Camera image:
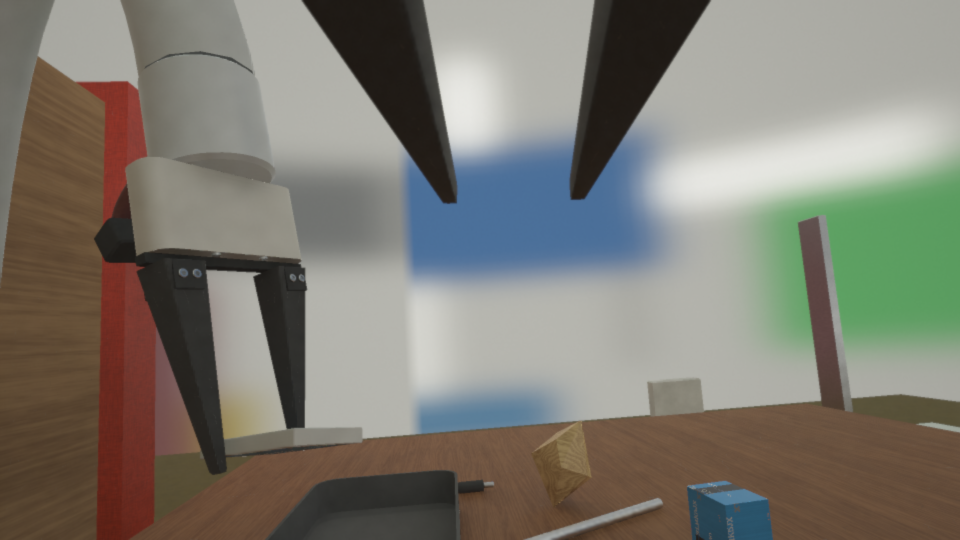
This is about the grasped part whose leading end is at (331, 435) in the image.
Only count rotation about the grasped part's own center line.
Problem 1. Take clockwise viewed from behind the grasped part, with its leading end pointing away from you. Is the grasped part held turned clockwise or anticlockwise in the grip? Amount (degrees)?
12° anticlockwise
